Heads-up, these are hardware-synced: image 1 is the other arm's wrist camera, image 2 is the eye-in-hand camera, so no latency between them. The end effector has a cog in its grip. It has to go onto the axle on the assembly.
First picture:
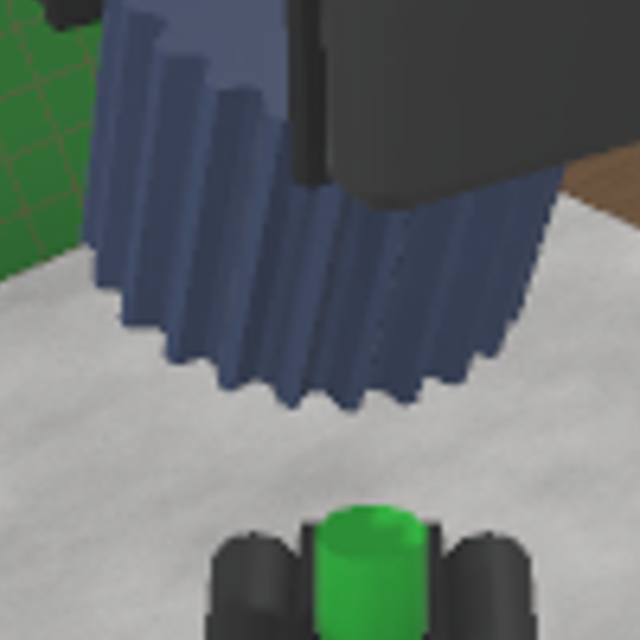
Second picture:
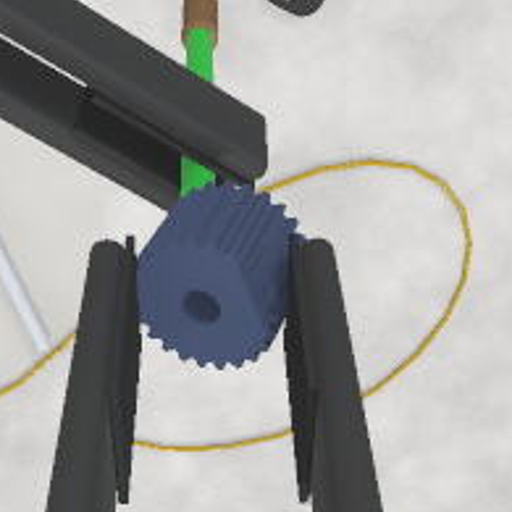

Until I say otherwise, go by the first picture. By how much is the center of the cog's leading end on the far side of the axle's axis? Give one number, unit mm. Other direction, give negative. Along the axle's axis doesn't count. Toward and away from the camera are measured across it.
4.7

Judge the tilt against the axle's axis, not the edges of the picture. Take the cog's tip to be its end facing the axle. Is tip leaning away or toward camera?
away

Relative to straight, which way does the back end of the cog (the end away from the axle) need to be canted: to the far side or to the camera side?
Far side

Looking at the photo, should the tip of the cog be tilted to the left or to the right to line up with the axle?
To the right.

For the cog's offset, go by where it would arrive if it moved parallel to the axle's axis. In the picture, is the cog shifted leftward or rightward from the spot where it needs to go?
It's shifted leftward.
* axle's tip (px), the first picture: (371, 532)
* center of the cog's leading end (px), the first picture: (305, 249)
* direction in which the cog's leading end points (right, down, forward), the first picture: [-0.18, 0.59, 0.79]
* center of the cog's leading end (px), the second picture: (237, 245)
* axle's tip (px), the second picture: (197, 197)
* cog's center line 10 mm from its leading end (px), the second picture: (212, 286)
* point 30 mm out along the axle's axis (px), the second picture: (195, 329)
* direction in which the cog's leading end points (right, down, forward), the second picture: [0.34, -0.58, 0.74]
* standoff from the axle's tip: 12.1 mm
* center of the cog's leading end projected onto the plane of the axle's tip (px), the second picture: (234, 197)
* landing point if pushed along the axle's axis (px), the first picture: (310, 482)
